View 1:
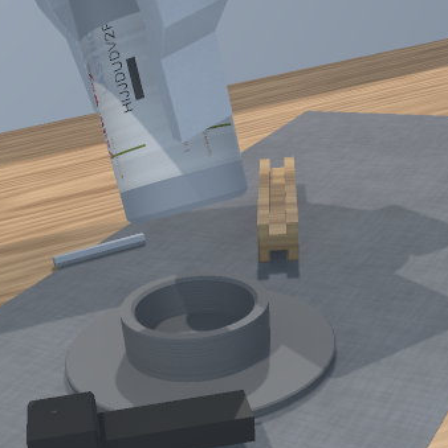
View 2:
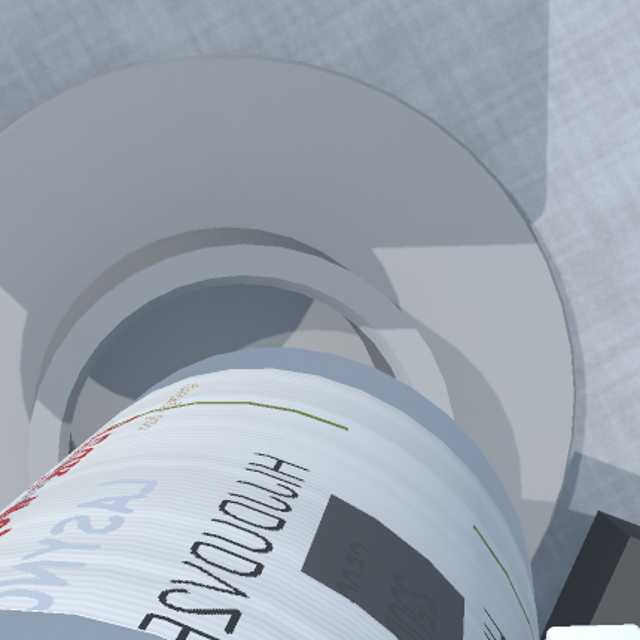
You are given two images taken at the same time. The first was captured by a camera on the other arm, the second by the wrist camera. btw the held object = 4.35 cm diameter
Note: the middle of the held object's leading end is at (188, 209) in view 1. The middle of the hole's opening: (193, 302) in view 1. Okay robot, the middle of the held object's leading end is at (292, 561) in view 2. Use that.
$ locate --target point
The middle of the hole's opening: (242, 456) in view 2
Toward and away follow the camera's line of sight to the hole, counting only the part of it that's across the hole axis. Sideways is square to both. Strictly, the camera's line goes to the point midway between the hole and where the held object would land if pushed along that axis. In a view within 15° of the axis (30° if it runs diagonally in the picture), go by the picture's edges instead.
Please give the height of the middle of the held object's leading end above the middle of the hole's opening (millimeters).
35.2 mm

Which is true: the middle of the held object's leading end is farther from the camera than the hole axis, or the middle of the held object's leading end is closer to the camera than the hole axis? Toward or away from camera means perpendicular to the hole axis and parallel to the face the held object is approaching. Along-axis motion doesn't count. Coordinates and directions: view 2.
closer

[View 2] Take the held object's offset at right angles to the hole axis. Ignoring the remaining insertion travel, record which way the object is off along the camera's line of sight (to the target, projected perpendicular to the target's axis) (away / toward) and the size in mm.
Toward, 1.6 mm

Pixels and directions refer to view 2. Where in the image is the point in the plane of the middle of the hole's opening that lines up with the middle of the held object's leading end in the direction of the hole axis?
(240, 444)

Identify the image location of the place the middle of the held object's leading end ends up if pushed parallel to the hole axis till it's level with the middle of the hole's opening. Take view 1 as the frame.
(197, 301)

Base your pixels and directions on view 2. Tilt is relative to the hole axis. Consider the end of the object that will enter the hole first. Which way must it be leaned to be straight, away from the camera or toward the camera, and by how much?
Toward the camera, 9°

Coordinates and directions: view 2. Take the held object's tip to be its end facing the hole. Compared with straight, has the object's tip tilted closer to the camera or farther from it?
Farther from the camera.

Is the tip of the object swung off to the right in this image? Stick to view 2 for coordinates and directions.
Yes.

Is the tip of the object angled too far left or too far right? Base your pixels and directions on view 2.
Too far right

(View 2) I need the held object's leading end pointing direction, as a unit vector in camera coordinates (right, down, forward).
[0.34, -0.09, 0.94]

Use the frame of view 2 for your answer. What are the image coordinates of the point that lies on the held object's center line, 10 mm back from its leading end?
(274, 605)

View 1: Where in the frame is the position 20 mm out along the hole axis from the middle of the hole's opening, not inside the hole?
(188, 252)

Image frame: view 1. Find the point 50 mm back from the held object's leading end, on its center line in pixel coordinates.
(151, 57)

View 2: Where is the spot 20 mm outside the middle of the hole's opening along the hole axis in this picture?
(267, 516)
